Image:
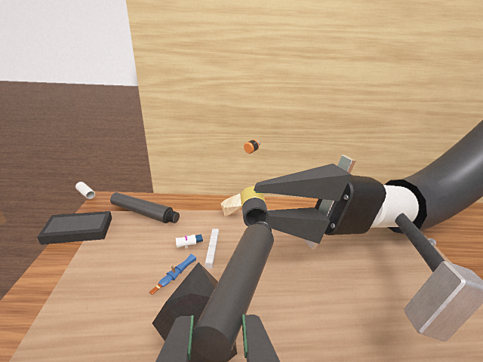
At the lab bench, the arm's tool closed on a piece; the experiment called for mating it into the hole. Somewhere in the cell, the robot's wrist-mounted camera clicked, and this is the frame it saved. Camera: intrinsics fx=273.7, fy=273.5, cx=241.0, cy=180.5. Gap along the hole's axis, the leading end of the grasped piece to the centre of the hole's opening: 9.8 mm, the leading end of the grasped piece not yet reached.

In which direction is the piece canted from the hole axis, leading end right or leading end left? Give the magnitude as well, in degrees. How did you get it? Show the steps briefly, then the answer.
Leading end at (262, 230)
50 mm back along its center line: (245, 266)
If it were straight, that would be at (273, 279)
The difference has a component of 23.8 px left
At about 1.59 px/mm, that's 23.8 / 1.59 = 15.0 mm
Its rear end leans asin(15.0 / 50) = 17° that way, so its leading end points right
=> right, 17 degrees
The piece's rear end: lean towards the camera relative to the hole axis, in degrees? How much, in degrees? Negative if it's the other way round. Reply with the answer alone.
15
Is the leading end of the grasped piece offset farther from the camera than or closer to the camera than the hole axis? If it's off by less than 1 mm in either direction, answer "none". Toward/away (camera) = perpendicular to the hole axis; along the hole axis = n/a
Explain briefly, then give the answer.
Leading end at (262, 230), hole at (256, 218)
Gap along the axis ≈ 9.8 mm
Pushed straight in, it lands at (260, 222)
Its miss has a component of 5.0 px farther from the camera
Scale that way ≈ 0.98 px/mm
Offset = 5.0 / 0.98 = 5.1 mm
=> farther
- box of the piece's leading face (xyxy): [253, 221, 271, 238]
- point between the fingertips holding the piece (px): (218, 318)
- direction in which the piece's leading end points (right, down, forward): [0.27, -0.29, 0.92]
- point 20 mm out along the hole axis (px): (259, 233)
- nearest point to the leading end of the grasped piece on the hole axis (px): (257, 225)
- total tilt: 23 degrees
